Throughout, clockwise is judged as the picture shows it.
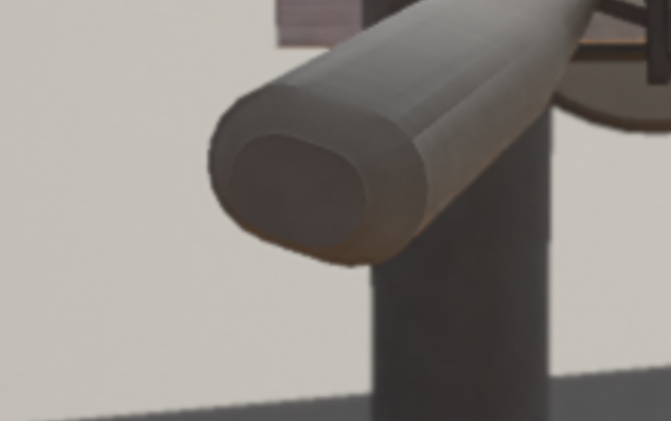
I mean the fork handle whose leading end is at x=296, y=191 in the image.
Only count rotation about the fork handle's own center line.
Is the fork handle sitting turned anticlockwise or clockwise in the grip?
Clockwise
